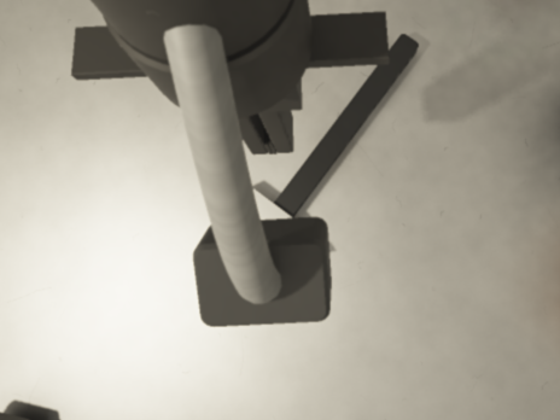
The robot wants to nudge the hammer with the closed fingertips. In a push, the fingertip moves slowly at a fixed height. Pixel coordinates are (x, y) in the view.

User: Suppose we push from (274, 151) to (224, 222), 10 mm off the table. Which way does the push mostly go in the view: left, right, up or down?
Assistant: down

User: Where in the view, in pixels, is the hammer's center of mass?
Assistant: (282, 206)

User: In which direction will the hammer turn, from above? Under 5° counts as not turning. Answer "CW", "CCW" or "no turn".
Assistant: CCW
